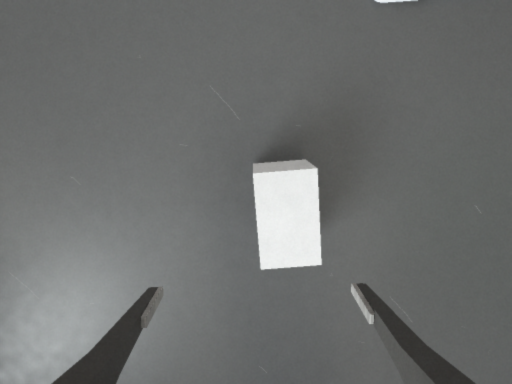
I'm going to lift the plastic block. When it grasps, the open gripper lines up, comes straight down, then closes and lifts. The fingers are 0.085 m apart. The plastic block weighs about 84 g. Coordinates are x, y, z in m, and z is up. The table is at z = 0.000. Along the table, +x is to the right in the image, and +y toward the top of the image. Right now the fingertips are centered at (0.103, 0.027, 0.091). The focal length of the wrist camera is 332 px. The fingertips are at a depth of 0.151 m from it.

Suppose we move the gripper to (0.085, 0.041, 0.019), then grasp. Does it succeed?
No.

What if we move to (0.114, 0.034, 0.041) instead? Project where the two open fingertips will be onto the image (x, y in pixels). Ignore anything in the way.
(205, 237) and (347, 235)
